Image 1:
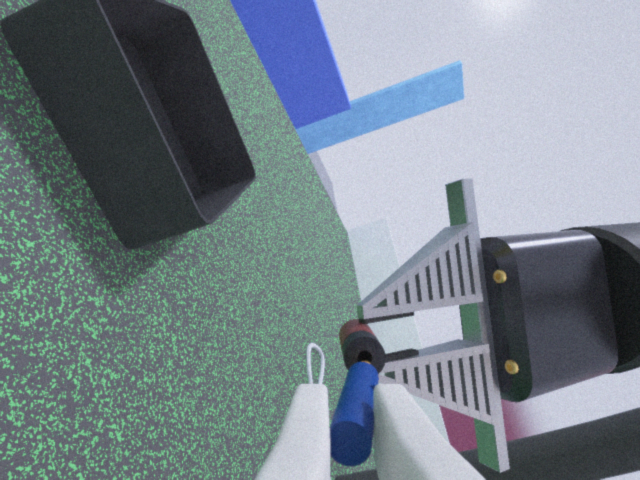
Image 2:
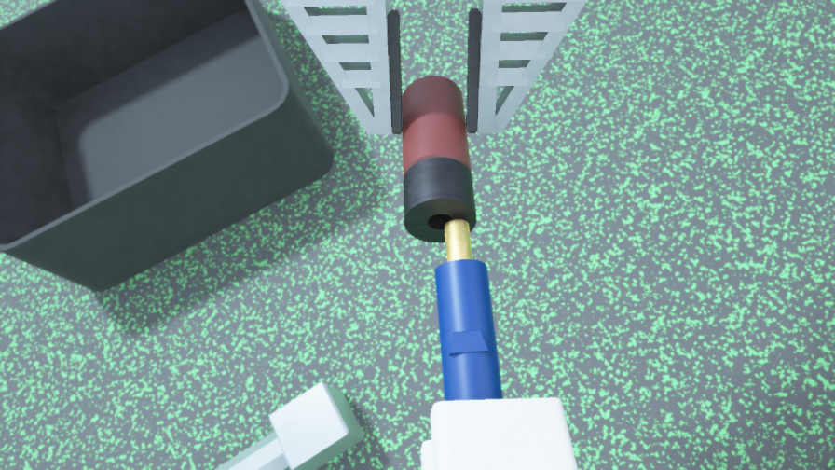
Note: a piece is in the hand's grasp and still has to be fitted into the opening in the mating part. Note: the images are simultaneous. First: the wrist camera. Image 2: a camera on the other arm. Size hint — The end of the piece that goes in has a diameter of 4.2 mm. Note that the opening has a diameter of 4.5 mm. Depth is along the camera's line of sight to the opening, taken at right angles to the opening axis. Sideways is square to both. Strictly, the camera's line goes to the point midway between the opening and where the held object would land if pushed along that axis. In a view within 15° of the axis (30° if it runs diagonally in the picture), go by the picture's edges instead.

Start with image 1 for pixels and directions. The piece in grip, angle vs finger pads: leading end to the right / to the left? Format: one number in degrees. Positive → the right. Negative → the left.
+10
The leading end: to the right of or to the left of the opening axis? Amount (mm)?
Left, 1.1 mm
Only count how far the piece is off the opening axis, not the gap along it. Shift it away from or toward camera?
Toward
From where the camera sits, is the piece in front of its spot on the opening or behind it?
behind
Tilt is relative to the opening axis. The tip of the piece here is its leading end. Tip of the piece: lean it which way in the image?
Left
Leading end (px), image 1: [364, 367]
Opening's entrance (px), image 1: [364, 357]
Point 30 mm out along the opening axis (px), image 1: [379, 393]
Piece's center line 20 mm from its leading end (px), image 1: [359, 394]
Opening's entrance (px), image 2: [440, 221]
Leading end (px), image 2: [456, 224]
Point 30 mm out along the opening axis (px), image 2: [451, 389]
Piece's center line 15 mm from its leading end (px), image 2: [464, 307]
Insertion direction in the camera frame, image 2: [-0.03, -0.80, 0.59]
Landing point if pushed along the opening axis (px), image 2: [456, 222]
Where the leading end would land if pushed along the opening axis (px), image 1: [364, 367]
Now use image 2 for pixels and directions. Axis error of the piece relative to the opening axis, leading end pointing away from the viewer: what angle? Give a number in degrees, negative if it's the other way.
-10
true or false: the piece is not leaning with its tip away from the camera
true
